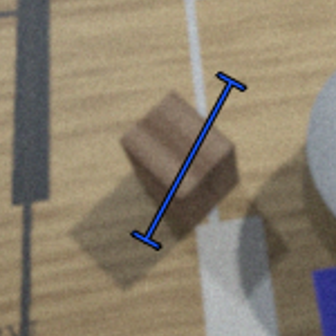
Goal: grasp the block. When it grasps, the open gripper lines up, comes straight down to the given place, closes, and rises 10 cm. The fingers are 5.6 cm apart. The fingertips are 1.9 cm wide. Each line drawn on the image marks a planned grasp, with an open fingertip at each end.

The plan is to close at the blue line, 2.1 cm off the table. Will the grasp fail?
No
